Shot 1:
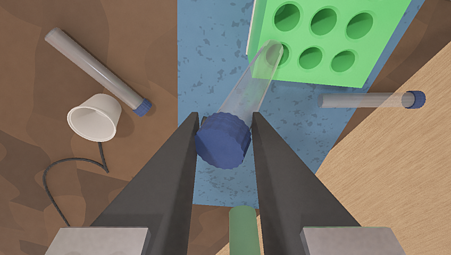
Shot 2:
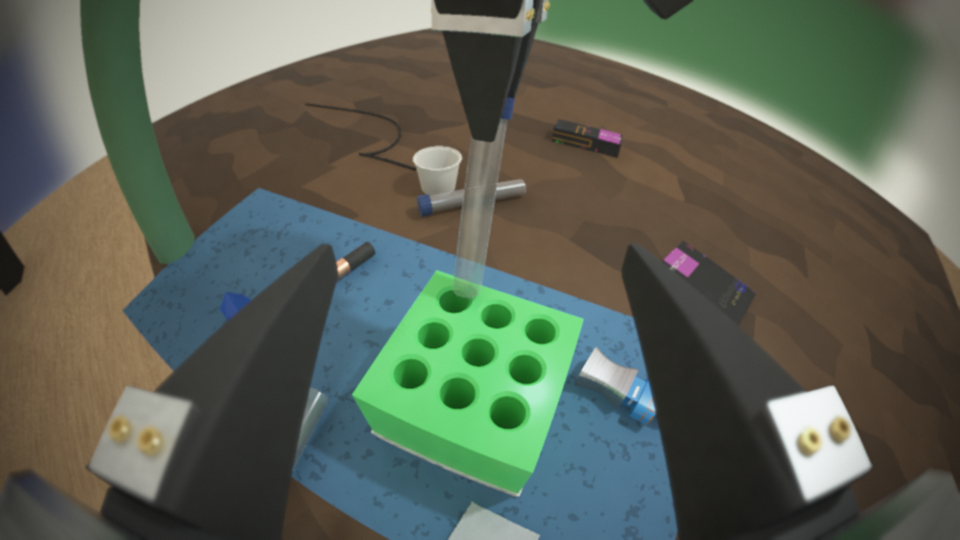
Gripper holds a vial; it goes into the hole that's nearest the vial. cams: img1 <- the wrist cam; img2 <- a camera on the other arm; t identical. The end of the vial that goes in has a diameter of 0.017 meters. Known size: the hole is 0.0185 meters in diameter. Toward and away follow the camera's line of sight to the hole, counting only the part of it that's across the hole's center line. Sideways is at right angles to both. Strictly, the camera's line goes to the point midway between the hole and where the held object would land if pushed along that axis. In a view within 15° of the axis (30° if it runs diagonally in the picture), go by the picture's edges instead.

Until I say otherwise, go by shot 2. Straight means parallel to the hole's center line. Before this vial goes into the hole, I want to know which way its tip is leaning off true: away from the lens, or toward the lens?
Toward the lens
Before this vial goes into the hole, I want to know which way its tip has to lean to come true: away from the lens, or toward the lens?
Away from the lens
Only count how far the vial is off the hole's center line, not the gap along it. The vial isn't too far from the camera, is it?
Yes, it is.
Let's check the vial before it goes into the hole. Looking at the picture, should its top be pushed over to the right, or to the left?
Left
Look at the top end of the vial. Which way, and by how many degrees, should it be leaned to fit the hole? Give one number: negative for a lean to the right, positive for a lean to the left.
+6.6°
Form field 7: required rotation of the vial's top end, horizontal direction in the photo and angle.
Left, 6.6°
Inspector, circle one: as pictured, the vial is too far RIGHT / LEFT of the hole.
Right
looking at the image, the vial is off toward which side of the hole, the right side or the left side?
the right side
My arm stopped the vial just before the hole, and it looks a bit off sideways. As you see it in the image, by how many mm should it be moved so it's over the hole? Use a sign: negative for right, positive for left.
+7.4 mm
